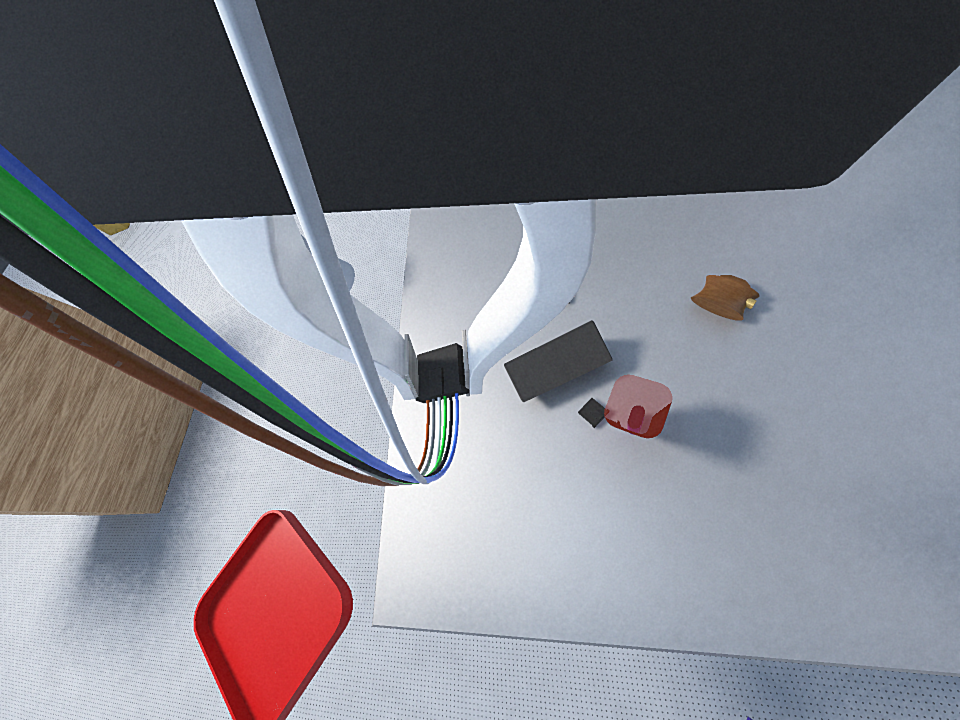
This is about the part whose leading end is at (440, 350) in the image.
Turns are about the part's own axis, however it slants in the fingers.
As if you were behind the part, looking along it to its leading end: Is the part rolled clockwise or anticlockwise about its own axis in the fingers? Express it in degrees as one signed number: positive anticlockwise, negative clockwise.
+29
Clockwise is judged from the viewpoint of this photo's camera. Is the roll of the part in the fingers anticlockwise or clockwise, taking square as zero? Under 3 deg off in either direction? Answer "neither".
anticlockwise
